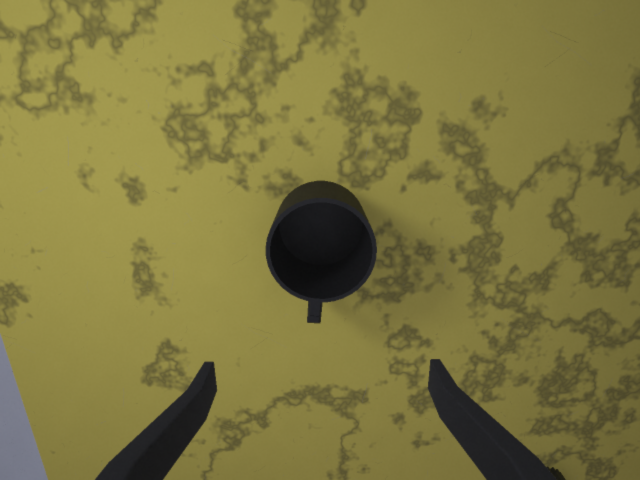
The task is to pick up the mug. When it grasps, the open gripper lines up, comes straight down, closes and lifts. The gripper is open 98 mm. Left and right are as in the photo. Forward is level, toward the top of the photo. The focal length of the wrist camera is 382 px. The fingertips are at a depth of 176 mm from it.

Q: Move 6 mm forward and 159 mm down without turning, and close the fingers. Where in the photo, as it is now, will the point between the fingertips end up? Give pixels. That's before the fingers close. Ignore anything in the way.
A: [321, 248]

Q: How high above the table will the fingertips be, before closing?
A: 52 mm

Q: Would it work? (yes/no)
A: yes
